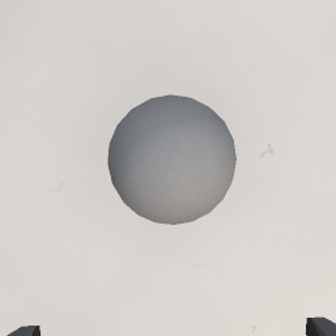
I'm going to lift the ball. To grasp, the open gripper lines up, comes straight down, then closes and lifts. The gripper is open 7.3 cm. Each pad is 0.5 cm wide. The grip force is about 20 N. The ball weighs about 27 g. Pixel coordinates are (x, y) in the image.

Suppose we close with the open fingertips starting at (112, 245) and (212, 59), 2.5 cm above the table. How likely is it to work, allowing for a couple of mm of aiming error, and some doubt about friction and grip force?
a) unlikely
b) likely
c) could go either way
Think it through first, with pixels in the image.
Way in: clear.
The fingers overlap it by 1.9 cm from their tips.
Width at the pads: 4.3 cm
Once gripped, the pads press on it about 10° from head-on.
Weight: about 27 g
Center of mass: (172, 160), 0.5 cm horizontally from the middle of where it's gripped
The pads can hold that.
Answer: b
